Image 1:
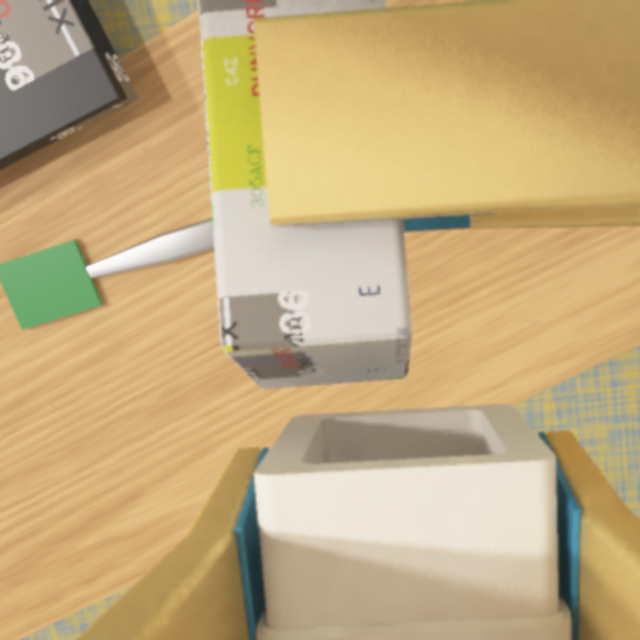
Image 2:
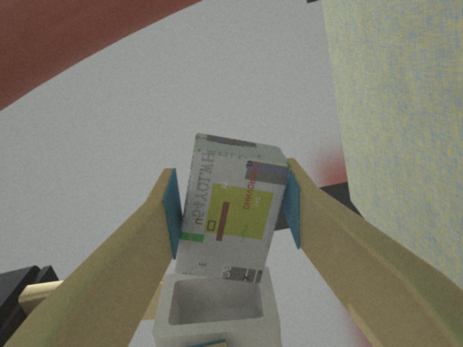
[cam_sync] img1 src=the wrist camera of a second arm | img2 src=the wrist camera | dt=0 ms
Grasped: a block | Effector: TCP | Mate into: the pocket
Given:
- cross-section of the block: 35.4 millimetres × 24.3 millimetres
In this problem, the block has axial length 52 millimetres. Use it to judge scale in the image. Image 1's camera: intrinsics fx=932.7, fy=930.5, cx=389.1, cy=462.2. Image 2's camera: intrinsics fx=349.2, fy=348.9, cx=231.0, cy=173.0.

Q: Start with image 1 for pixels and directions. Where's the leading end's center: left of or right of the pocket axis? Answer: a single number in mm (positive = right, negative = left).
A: -10.4
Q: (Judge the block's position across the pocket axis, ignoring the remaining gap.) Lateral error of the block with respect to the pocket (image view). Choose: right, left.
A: Left
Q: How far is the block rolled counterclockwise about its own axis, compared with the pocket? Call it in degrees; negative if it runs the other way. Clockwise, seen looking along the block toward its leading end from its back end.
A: 1
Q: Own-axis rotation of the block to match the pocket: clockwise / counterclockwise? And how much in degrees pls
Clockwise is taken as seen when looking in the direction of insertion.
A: 1 deg clockwise
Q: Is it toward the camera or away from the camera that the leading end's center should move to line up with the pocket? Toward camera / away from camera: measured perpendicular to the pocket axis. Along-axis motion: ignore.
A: toward
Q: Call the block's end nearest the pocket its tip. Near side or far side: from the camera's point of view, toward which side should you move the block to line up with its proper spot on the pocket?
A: Near side
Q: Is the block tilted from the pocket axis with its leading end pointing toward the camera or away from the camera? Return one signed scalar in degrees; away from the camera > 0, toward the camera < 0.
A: -15
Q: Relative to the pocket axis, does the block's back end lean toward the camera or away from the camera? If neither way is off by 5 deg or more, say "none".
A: away
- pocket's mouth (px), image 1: (402, 433)
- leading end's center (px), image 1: (326, 367)
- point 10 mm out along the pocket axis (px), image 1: (399, 364)
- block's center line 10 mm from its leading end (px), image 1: (321, 298)
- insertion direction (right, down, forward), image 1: [0.06, 0.98, 0.20]
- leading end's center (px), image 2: (217, 261)
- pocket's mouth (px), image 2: (216, 297)
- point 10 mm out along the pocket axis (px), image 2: (214, 277)
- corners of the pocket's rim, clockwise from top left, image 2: (175, 280), (257, 273), (265, 317), (167, 325)
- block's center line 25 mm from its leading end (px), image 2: (228, 210)
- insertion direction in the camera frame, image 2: [0.08, 0.92, 0.37]
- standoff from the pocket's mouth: 10.1 mm
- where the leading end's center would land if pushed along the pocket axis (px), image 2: (219, 280)
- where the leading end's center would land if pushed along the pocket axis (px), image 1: (331, 435)
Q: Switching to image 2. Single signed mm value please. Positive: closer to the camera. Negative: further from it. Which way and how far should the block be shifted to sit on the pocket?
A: 10.4
